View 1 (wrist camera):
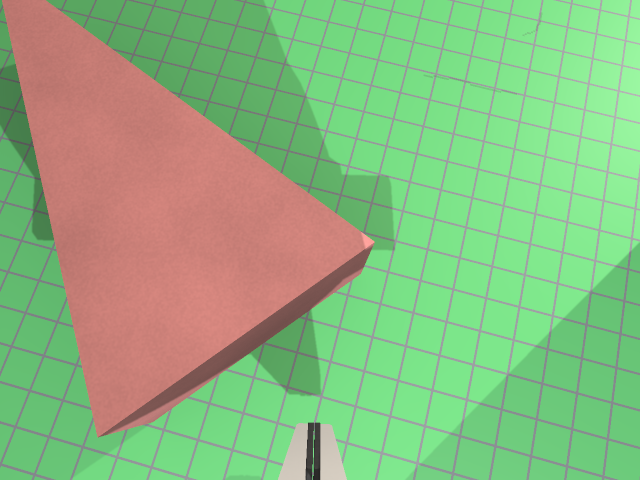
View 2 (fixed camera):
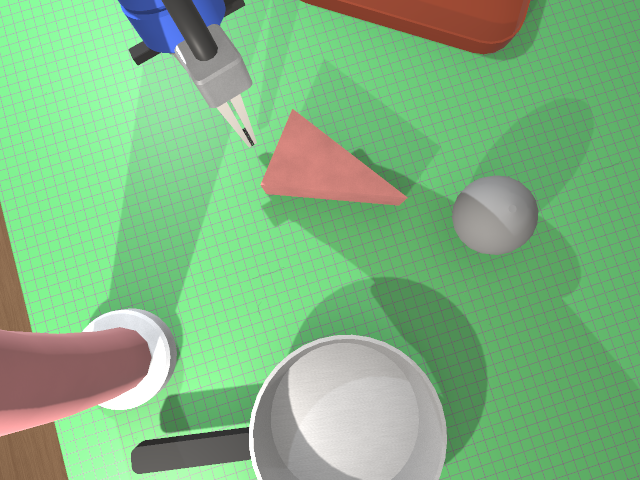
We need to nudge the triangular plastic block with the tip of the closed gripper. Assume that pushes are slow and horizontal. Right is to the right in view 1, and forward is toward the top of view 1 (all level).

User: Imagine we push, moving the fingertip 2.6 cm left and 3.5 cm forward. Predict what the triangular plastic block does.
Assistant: It slides along with almost no turn.
